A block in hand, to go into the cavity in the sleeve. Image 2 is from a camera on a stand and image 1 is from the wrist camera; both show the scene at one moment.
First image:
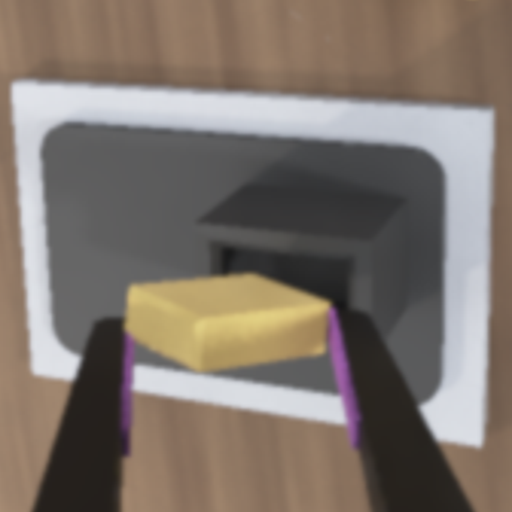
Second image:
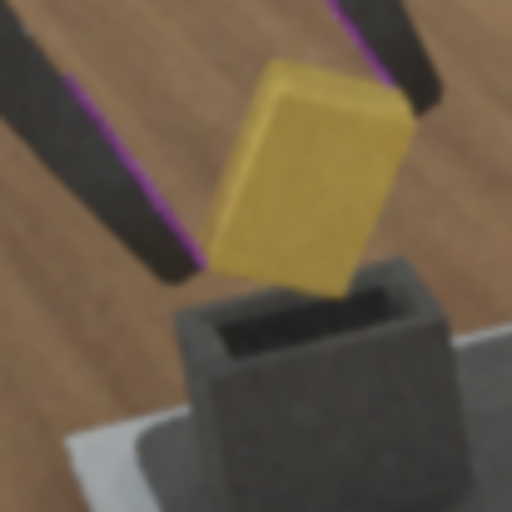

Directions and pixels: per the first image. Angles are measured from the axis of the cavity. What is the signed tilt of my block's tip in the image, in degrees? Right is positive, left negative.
27.0°
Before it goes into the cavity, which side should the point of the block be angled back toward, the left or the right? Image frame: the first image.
It should be angled back toward the left.
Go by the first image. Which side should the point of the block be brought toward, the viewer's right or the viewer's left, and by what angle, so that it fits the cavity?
The viewer's left, 27.0°
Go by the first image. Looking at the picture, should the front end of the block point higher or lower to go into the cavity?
higher
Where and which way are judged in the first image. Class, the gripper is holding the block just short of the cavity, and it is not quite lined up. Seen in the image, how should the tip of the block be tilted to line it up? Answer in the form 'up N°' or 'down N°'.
up 10.1°
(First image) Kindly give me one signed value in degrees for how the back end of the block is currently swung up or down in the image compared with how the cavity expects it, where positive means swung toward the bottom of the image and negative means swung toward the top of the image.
-10.1°
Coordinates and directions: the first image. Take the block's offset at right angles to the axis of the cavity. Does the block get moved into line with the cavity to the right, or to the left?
left
